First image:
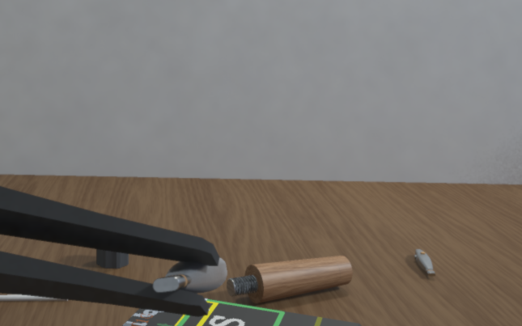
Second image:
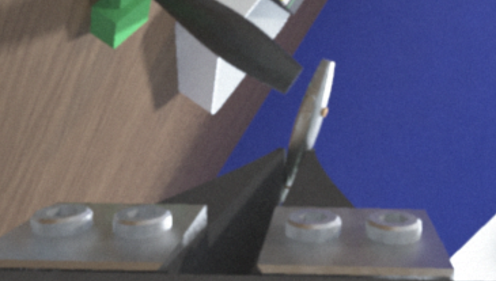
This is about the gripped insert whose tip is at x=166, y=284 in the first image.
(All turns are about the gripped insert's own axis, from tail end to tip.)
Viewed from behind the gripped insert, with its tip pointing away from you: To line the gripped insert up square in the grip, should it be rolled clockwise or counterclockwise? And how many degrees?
Counterclockwise, 17 degrees
